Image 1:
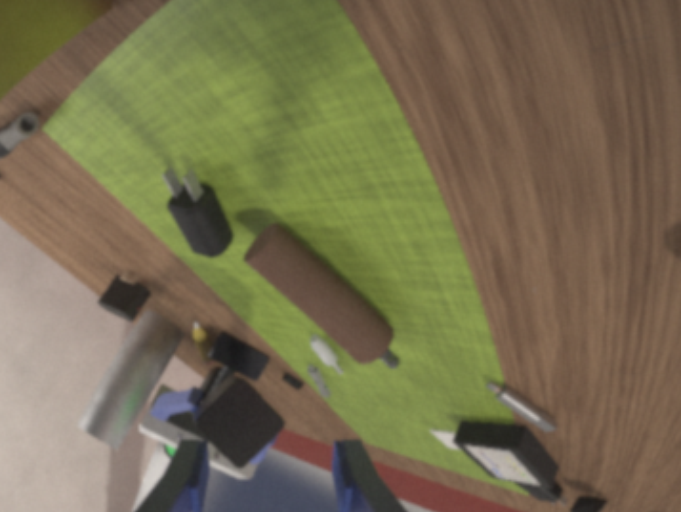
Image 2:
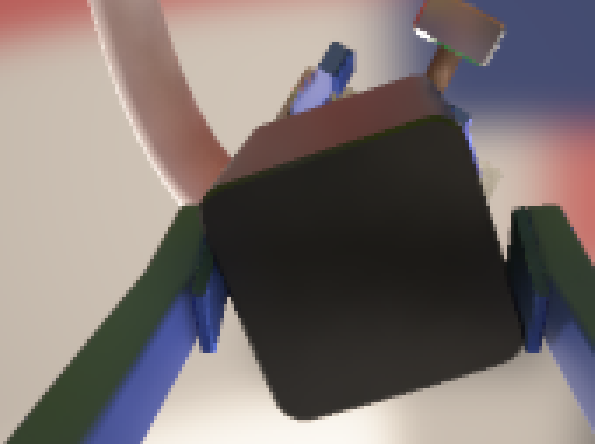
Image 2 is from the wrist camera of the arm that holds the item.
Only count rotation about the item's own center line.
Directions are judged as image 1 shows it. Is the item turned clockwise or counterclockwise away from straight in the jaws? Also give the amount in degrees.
19 deg clockwise
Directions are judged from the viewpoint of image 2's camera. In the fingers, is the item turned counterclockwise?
Yes
